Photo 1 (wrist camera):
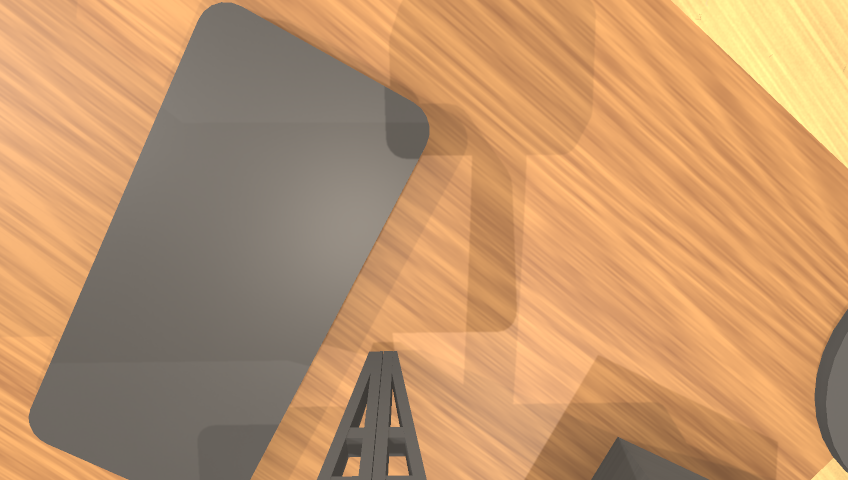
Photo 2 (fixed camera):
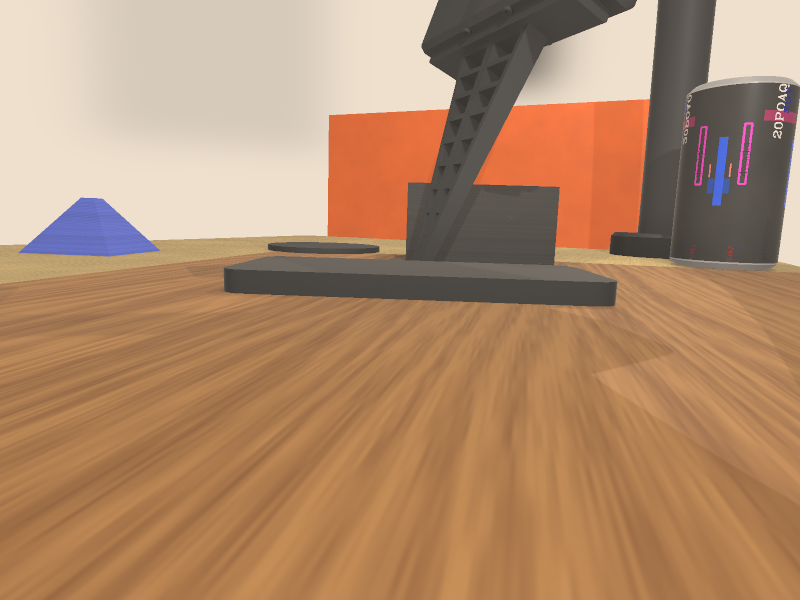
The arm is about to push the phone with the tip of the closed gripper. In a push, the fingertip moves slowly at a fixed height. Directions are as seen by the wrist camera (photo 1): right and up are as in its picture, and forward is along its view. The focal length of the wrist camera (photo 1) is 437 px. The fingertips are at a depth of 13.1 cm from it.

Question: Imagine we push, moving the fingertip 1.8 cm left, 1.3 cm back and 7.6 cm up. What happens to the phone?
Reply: It slides, and turns counterclockwise by about 25° (seen from above).
